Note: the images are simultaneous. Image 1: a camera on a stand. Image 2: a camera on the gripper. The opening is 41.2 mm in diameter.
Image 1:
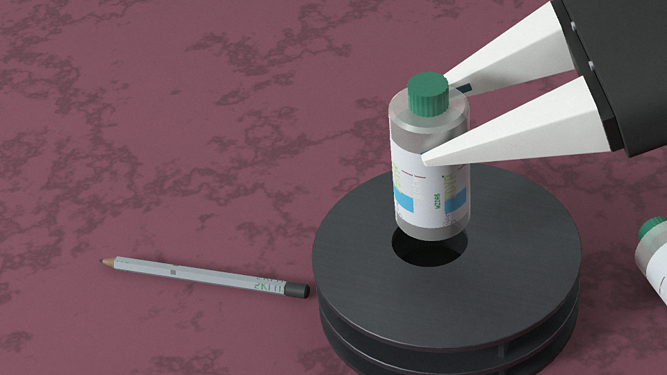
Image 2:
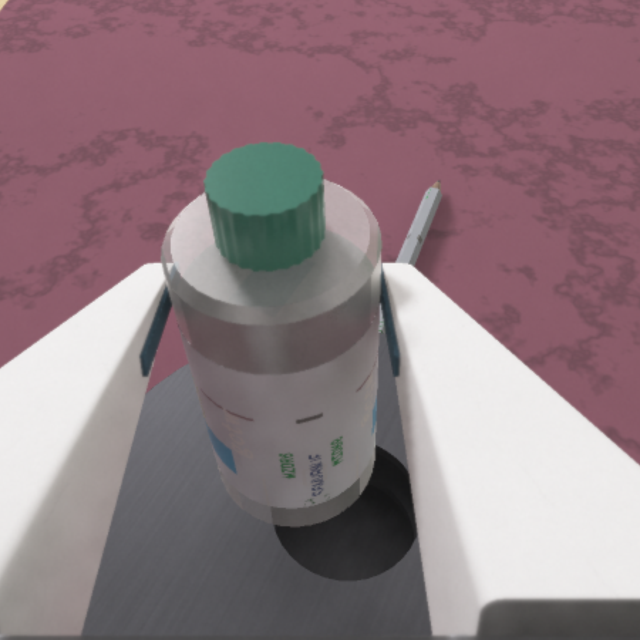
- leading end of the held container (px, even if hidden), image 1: [432, 217]
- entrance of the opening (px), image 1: [429, 240]
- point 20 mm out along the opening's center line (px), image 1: [428, 212]
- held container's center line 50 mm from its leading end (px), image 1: [430, 143]
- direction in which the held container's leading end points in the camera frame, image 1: [0.08, 0.74, 0.67]
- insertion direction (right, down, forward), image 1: [0.10, 0.76, 0.65]
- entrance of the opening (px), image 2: [345, 504]
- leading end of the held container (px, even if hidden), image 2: [296, 454]
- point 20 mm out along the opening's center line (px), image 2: [347, 466]
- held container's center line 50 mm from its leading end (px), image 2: [281, 322]
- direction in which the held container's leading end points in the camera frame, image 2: [0.05, 0.72, 0.70]
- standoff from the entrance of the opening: 28 mm
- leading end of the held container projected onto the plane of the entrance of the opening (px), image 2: [299, 507]
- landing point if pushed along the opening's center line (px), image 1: [435, 256]

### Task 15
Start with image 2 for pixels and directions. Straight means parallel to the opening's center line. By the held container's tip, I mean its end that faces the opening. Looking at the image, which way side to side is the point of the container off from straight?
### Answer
Right

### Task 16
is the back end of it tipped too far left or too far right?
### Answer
left

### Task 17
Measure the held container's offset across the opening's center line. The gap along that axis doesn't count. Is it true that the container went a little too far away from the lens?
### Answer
No

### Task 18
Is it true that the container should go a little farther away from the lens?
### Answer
Yes

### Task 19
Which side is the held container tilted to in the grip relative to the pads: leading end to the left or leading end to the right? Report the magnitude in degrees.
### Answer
right, 3°

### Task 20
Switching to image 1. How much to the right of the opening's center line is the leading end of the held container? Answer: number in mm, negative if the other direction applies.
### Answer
+2

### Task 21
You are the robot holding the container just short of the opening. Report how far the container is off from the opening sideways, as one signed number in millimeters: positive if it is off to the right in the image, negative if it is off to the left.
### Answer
+2 mm
